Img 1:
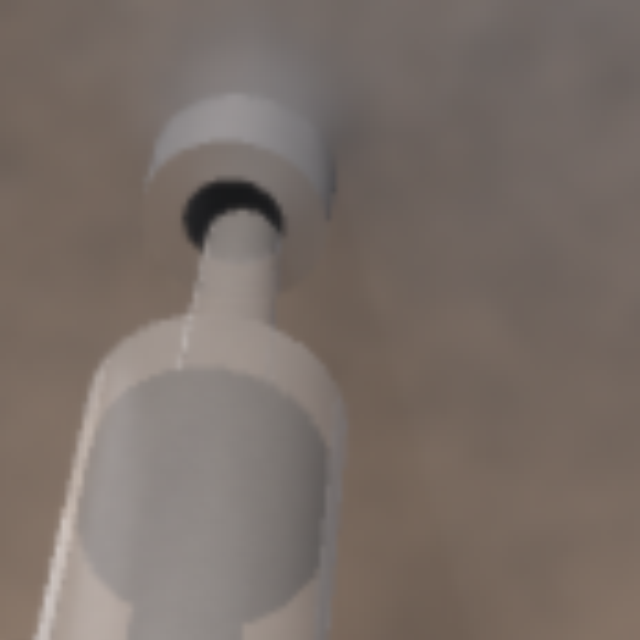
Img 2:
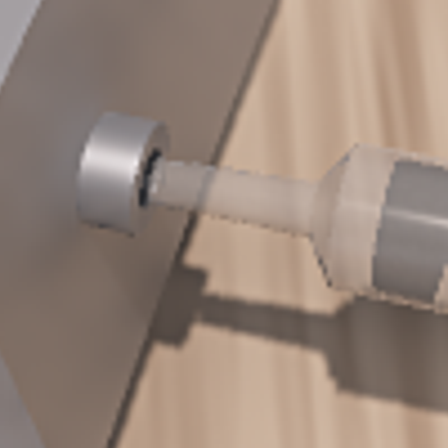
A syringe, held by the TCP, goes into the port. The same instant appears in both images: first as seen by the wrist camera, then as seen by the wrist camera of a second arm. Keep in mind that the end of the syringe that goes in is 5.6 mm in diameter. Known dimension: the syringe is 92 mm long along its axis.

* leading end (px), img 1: (243, 242)
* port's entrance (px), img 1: (233, 222)
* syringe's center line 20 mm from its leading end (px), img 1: (215, 431)
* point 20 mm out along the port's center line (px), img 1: (191, 418)
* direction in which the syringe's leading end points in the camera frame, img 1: [0.02, -0.65, 0.76]
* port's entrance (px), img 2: (150, 179)
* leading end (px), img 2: (155, 181)
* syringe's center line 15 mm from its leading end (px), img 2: (302, 207)
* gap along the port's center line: 0.3 mm
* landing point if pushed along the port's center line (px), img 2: (153, 181)
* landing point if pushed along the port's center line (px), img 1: (244, 239)

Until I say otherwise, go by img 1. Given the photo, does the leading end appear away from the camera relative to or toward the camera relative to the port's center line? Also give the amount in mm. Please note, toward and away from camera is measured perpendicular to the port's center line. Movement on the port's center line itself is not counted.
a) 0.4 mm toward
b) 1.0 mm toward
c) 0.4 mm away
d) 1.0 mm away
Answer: d

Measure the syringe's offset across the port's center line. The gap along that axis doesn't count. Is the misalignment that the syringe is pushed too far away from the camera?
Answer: Yes

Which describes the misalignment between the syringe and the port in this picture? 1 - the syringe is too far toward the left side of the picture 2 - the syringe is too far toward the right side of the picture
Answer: 2

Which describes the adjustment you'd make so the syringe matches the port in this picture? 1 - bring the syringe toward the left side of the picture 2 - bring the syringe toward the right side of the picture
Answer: 1

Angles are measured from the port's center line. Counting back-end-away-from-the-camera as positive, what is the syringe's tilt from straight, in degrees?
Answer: -2.0 degrees
